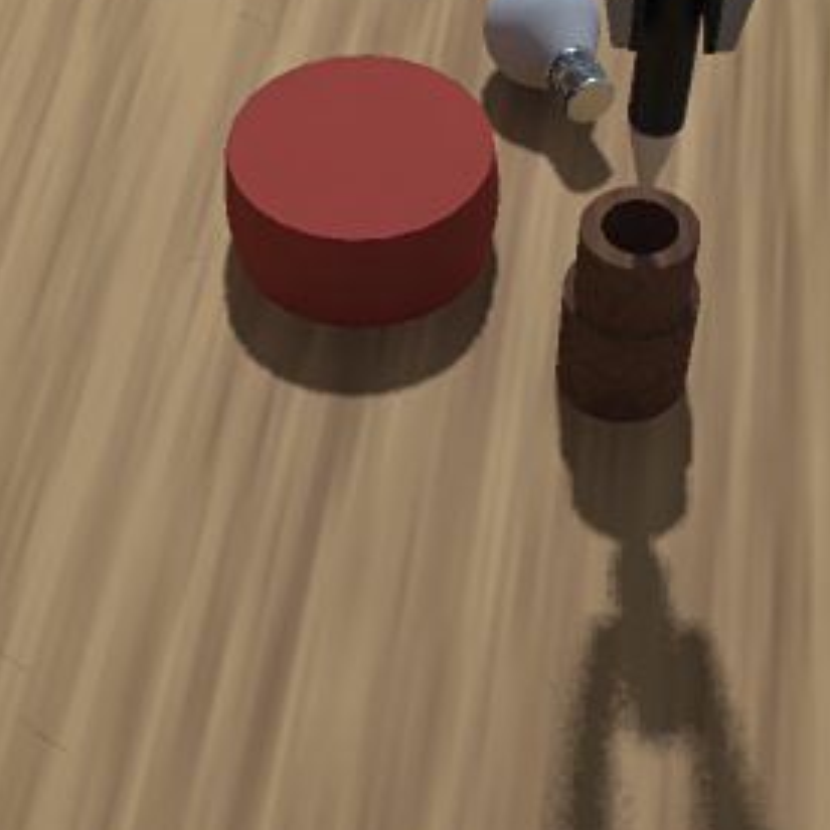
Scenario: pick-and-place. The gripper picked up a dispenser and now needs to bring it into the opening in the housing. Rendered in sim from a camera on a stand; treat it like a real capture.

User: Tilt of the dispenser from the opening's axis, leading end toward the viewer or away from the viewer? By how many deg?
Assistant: toward, 4°
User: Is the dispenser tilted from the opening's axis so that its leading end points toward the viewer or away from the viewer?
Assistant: toward
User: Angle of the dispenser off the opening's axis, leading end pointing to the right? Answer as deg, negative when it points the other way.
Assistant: -1
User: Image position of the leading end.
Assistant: [644, 191]
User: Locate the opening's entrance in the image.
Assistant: [640, 226]
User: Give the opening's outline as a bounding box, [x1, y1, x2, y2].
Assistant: [601, 199, 679, 254]
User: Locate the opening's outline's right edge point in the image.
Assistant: [679, 231]
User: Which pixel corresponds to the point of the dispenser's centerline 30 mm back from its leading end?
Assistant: [666, 51]
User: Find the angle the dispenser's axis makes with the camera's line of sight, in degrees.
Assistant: 51°
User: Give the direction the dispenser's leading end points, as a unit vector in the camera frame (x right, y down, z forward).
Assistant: [-0.02, 0.60, 0.80]
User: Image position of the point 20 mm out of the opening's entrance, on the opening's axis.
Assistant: [651, 144]
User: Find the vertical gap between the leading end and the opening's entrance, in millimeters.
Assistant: 8 mm
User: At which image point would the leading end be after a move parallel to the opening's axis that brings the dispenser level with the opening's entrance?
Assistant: [640, 225]
